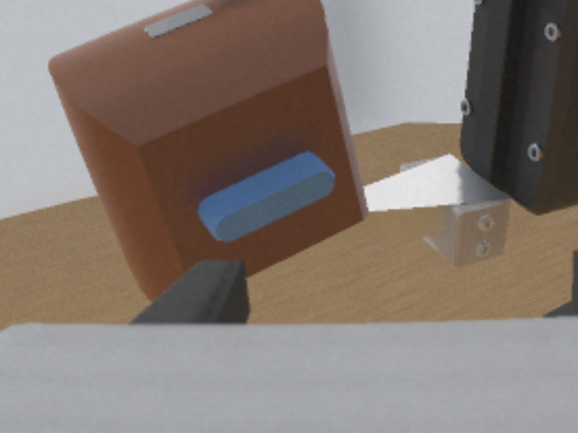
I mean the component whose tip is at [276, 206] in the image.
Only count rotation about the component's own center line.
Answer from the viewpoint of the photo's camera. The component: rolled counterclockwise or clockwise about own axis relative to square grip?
counterclockwise

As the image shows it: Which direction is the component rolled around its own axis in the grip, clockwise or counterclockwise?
counterclockwise

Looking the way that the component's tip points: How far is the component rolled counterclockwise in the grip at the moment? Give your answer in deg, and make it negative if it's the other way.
-15
